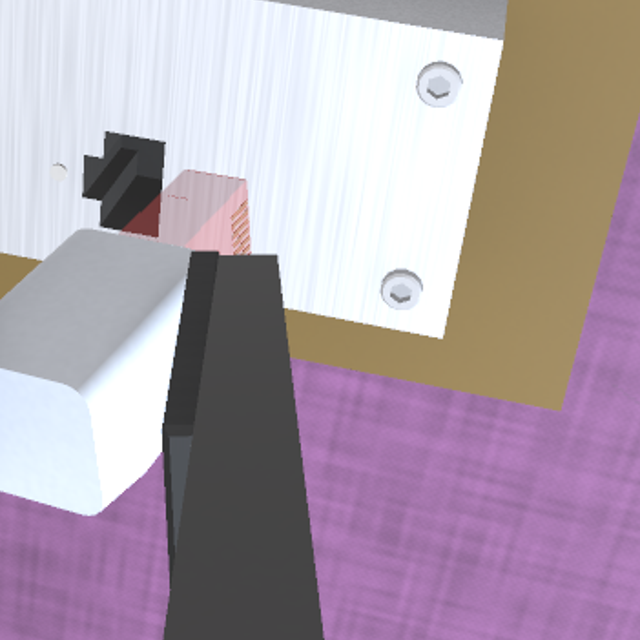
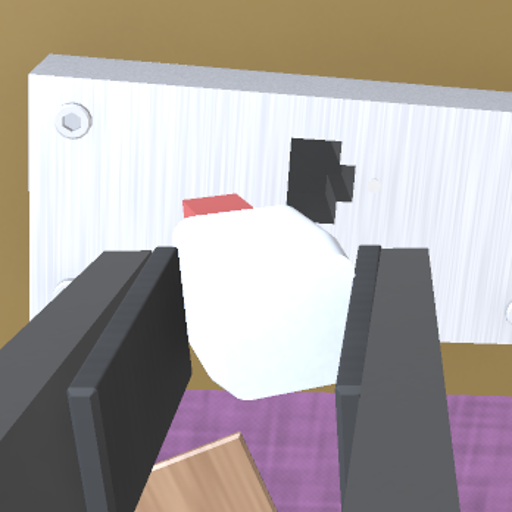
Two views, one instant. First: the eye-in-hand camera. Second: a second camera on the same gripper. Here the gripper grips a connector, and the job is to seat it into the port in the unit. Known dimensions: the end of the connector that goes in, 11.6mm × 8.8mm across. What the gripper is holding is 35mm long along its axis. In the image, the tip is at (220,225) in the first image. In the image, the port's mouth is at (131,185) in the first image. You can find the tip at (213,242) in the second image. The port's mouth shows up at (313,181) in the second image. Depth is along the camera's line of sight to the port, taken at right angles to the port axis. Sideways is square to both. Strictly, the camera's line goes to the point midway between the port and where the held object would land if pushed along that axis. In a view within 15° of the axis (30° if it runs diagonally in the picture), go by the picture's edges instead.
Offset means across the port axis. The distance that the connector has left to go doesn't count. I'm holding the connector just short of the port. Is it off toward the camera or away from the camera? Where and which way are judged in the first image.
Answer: It's off toward the camera.
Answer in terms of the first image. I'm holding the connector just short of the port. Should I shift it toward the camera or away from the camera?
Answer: I should shift it away from the camera.
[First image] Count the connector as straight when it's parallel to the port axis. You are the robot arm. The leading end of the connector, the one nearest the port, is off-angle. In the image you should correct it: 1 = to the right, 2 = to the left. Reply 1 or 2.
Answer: 2
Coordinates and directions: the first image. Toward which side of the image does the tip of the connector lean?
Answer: Right
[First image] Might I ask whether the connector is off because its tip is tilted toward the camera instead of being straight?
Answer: Yes
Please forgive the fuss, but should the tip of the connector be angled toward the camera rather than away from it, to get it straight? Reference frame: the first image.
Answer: No
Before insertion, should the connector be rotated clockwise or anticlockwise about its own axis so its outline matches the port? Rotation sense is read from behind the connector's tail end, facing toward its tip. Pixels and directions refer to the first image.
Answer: Clockwise
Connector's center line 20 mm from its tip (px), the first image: (120,333)
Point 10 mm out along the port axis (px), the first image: (104,223)
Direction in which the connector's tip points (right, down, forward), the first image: [0.40, -0.48, 0.78]
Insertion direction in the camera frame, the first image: [0.18, -0.44, 0.88]
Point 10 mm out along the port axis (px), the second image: (319,202)
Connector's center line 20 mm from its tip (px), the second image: (252,284)
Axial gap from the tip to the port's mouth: 14 mm
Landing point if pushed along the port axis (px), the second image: (214,208)
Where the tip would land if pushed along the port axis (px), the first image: (250,168)
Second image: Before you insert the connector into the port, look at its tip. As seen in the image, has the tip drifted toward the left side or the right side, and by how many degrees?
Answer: The left side, 13 degrees
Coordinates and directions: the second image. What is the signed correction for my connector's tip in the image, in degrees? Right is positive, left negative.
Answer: 13°
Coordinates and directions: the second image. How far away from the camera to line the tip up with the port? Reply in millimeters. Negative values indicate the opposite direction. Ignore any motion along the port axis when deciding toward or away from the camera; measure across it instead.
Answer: -2
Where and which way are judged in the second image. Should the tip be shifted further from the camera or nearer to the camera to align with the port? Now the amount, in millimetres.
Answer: Nearer, 2 mm
